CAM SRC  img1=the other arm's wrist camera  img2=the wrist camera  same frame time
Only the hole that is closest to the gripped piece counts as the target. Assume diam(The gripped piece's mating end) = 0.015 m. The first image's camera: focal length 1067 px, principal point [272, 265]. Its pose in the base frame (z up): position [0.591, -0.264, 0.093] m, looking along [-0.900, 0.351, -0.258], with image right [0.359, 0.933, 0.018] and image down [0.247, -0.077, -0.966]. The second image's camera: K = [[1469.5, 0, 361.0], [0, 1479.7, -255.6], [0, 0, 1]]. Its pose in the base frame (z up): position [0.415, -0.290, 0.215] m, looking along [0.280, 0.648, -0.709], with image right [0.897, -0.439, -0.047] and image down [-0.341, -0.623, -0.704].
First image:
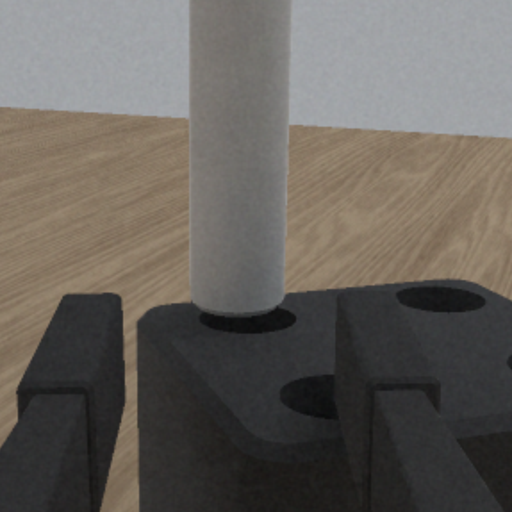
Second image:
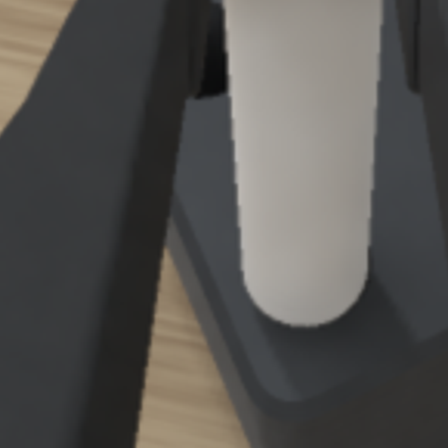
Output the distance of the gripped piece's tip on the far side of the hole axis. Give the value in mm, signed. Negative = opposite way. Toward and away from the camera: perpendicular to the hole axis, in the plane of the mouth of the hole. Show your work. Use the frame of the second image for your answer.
The second image: lower end at [305, 268], hole at [308, 264]
The first image: lower end at [236, 301], hole at [247, 318]
Let g be the gap along the axis, d the offset away from the second image's camera, and s the offset to the right in the second image
s ≈ -0.5 mm
In the second image it looks -0.4 mm out along the axis: 0.44 g + 0.9 d = -0.4
In the first image it looks 2.7 mm out along the axis: 0.95 g + 0.02 d - 0.3 s = 2.7
Solving: g = 2.7 mm, d = -1.8 mm
Final answer: -1.8

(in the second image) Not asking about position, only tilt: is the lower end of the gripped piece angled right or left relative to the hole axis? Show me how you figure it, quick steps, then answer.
Lower end at [305, 268]
50 mm back along its center line: [303, 28]
If it were straight, that would be at [267, 34]
The difference has a component of 36.6 px right
At about 10.29 px/mm, that's 36.6 / 10.29 = 3.6 mm
Its rear end leans asin(3.6 / 50) = 4° that way, so its lower end points left
Final answer: Left
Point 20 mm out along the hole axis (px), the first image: [249, 194]
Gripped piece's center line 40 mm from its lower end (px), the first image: [240, 46]
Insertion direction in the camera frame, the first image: [-0.02, 0.97, 0.26]
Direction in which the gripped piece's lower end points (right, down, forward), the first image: [-0.02, 0.95, 0.33]
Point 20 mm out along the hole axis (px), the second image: [296, 183]
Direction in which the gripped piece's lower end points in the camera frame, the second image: [-0.02, 0.71, 0.70]
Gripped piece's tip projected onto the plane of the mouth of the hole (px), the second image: [306, 278]
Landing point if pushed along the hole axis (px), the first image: [236, 317]
